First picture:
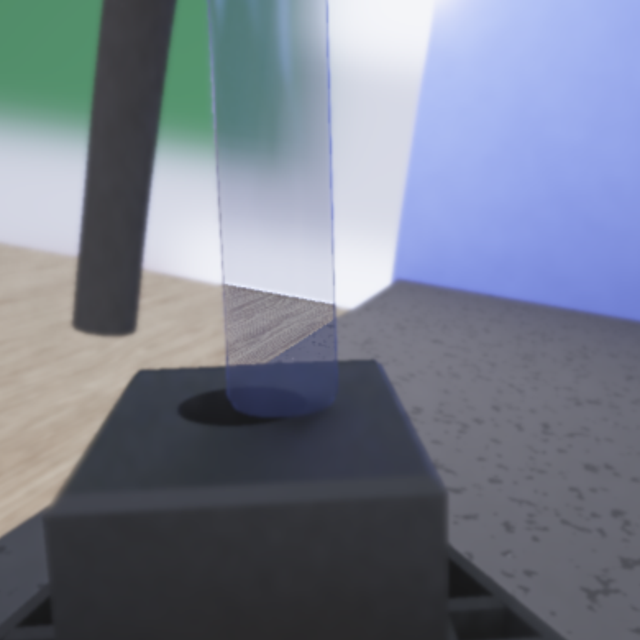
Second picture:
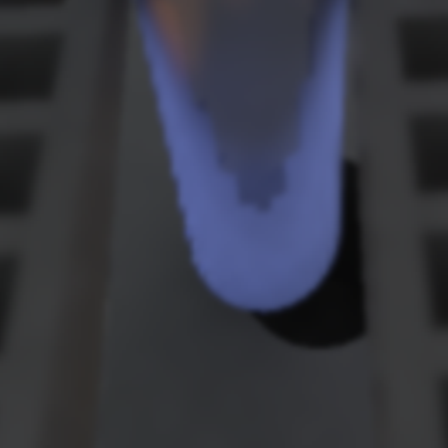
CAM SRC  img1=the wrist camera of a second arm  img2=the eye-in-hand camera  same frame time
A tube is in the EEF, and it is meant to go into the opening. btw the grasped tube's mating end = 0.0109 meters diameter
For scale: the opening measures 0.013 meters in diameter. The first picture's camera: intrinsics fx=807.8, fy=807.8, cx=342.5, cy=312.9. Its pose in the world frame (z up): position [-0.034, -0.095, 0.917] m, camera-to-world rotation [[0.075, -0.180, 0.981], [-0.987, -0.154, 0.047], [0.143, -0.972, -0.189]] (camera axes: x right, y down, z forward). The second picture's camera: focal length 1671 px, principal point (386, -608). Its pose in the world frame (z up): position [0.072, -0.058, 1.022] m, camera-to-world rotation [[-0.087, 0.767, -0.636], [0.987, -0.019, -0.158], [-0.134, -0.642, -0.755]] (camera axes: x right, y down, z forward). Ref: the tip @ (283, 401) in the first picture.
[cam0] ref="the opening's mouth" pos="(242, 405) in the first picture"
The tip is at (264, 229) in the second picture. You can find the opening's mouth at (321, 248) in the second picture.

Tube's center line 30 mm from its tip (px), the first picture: (271, 86)
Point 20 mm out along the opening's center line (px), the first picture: (233, 203)
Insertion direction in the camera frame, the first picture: [0.02, 0.98, 0.20]
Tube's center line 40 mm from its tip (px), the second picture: (246, 33)
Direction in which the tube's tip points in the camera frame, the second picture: [-0.03, 0.65, 0.76]
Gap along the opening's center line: 0.6 mm
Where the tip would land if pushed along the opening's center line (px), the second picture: (264, 232)
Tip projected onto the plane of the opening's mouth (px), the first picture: (283, 407)
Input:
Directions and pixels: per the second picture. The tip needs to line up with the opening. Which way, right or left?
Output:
Right
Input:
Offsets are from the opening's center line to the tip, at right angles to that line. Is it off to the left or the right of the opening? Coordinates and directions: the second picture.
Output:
left
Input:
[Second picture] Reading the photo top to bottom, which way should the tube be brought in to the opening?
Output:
Toward the bottom
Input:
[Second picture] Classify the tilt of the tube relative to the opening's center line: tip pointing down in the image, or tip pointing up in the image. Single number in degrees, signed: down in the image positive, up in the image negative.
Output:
0.0
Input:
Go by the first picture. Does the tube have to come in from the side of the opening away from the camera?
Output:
No
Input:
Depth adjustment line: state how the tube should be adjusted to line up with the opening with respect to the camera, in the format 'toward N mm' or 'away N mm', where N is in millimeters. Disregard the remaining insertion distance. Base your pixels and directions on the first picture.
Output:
away 1.5 mm
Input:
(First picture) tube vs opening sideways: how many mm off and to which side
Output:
4.0 mm, right
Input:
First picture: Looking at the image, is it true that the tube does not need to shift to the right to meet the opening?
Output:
Yes
